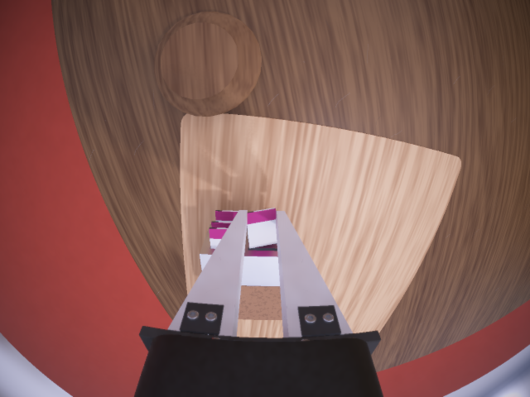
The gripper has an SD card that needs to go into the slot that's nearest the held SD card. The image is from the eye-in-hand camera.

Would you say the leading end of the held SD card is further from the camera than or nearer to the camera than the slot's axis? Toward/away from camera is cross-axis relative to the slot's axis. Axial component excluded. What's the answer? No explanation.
Further

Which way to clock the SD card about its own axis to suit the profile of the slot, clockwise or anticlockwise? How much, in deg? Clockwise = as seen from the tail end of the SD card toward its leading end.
Clockwise, 16°

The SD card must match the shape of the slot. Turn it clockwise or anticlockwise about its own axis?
Clockwise

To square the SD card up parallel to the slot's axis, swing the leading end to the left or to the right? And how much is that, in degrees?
Left, 5°

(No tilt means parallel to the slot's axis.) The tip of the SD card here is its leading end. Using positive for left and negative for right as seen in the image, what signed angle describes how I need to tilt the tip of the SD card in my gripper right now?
5°

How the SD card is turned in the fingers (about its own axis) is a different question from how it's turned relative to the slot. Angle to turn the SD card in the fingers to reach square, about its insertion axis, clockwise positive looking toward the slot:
+16°

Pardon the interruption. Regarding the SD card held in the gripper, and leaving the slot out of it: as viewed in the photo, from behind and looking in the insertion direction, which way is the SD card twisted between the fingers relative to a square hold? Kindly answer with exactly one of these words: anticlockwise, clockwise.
anticlockwise

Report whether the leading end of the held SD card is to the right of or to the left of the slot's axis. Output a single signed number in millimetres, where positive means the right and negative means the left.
-0.1

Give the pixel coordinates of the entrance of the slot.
[263, 249]

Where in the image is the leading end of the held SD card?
[263, 245]

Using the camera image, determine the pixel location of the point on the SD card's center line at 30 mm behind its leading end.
[261, 212]

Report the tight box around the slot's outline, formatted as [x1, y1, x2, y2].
[247, 247, 278, 250]

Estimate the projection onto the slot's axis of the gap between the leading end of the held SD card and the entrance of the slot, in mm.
1.9 mm

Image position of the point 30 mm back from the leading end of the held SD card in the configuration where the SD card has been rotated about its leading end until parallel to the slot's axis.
[264, 213]

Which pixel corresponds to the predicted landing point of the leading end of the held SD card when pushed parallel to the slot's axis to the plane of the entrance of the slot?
[263, 247]

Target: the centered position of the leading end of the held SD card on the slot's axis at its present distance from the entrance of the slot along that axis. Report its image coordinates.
[263, 247]
